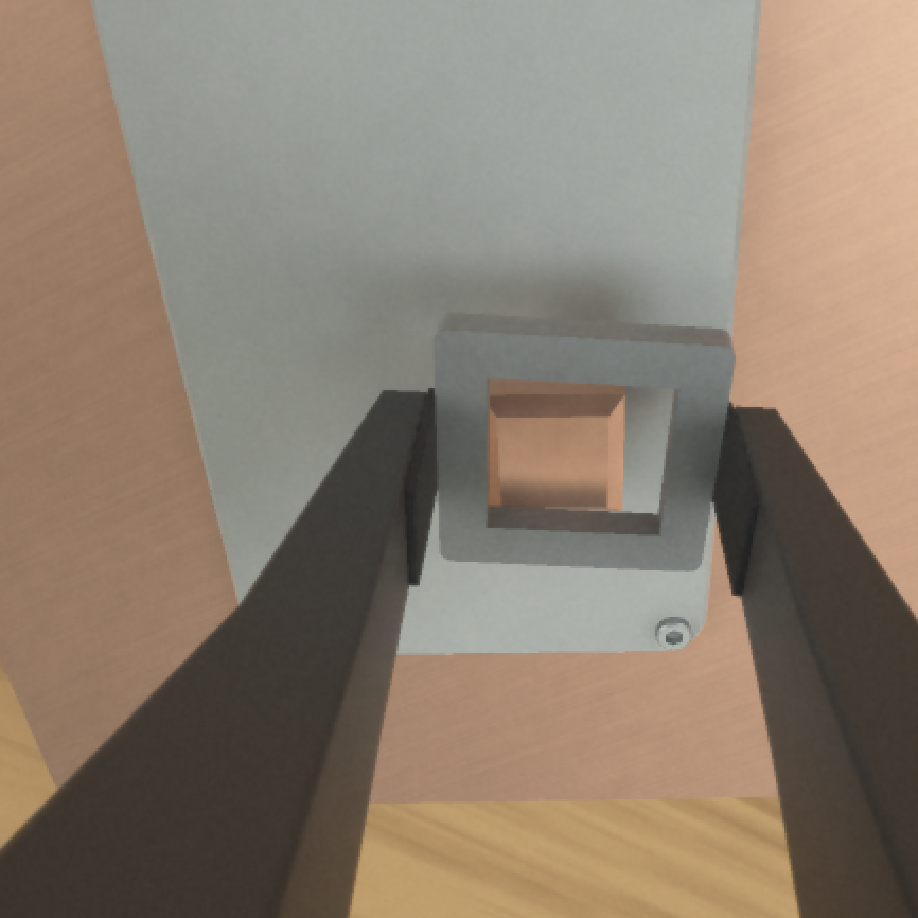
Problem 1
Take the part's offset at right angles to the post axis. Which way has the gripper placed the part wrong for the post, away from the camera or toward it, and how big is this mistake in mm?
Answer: Toward the camera, 4 mm.
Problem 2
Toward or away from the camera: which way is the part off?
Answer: Toward the camera
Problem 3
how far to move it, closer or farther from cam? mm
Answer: farther, 4 mm
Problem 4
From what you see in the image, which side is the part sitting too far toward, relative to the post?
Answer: The right
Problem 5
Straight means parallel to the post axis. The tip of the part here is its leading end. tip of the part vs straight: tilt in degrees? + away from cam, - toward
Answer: -2°
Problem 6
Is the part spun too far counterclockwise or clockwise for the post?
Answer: Clockwise
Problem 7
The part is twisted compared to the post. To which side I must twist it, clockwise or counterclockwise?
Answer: Counterclockwise
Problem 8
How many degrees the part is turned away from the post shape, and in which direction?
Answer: 3° clockwise
